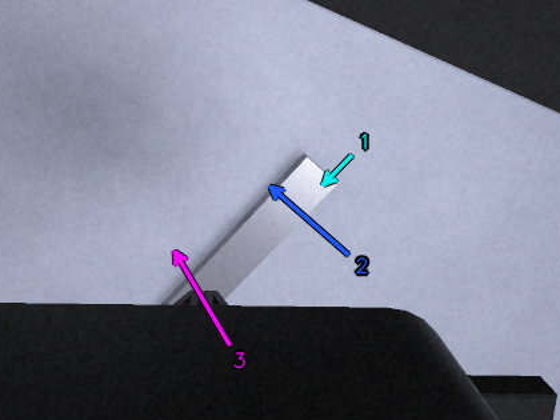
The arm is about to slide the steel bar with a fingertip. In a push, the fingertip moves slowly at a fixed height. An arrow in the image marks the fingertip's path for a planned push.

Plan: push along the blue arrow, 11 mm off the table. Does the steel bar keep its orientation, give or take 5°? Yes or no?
No
